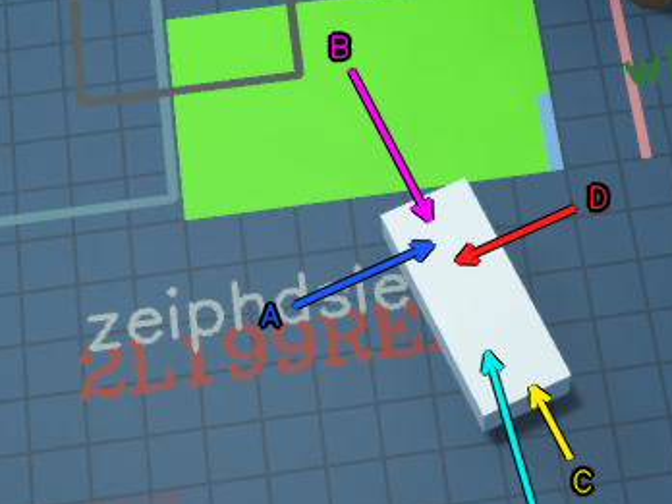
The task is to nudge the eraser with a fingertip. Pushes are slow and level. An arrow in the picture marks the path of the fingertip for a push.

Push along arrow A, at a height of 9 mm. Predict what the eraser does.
It slides, and turns clockwise by about 35° (seen from above).
